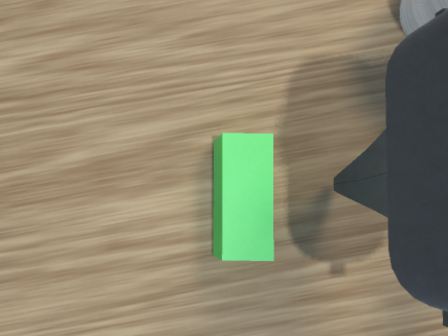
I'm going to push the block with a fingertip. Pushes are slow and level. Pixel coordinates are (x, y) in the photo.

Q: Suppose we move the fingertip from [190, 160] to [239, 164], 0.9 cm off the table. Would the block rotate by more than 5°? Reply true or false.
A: true
